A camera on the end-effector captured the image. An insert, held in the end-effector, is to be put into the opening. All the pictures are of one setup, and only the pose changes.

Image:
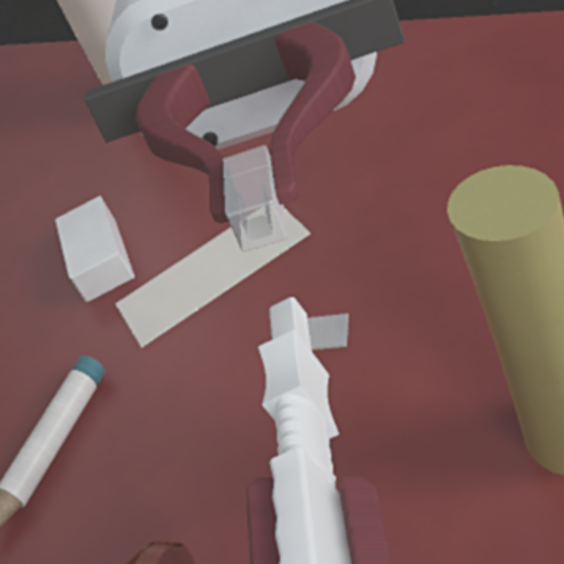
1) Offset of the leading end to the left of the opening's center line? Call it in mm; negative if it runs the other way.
-4.0

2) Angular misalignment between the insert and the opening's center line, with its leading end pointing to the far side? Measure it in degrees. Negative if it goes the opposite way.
2

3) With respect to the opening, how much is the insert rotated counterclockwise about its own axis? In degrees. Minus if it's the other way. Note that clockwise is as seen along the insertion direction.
12
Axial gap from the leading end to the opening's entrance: 27.5 mm

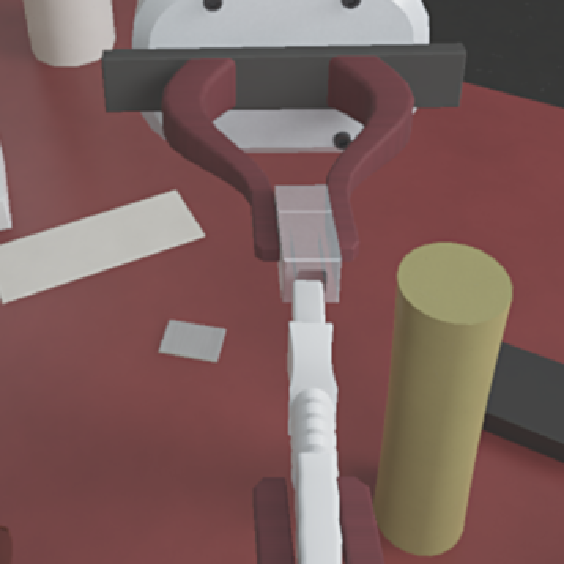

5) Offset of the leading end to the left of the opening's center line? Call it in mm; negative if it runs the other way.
1.0

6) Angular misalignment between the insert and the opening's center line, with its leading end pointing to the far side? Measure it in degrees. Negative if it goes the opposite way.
-3

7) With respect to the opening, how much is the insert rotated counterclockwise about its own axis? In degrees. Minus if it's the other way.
0
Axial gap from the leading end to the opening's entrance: 2.7 mm

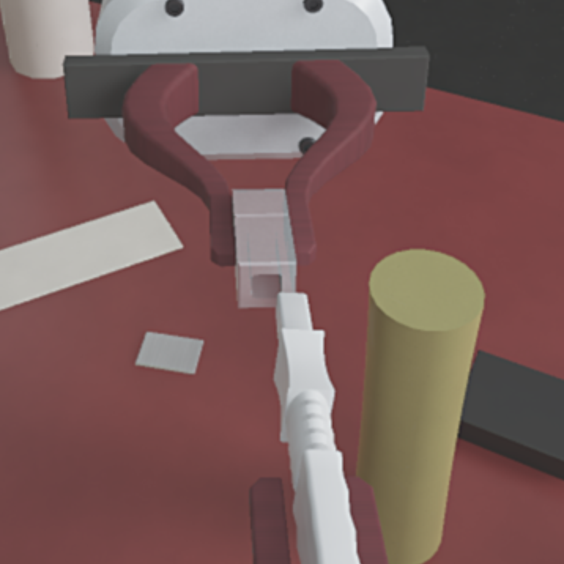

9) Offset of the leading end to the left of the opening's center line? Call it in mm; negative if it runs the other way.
-3.8

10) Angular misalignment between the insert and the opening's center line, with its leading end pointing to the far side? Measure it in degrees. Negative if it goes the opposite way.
0

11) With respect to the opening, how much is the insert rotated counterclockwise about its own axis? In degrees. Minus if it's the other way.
-6
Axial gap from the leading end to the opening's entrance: 0.2 mm

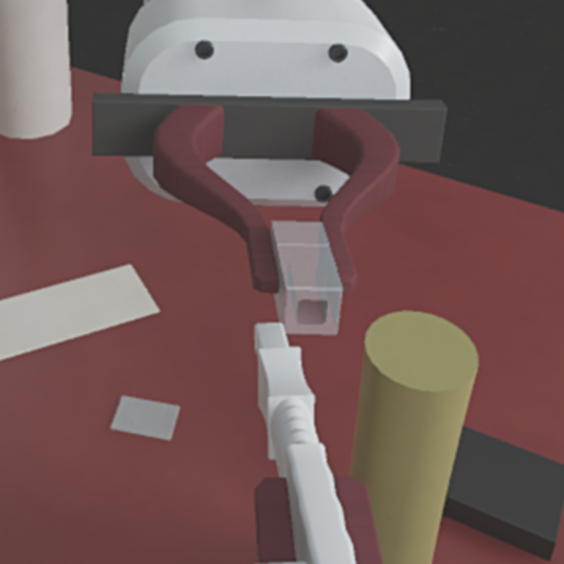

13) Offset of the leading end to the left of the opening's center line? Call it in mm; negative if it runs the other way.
8.5

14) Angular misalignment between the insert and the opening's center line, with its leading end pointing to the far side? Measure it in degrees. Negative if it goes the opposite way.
5

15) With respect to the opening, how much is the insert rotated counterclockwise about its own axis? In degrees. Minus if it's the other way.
4
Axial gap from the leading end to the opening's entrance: 0.4 mm
